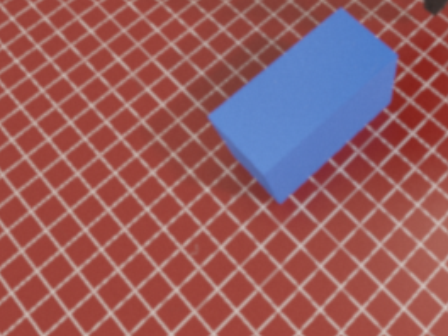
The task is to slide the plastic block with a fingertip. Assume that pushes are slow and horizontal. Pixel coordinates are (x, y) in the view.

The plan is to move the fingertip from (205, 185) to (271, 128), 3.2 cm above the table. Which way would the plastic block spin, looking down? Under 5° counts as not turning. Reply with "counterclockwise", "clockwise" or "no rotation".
no rotation
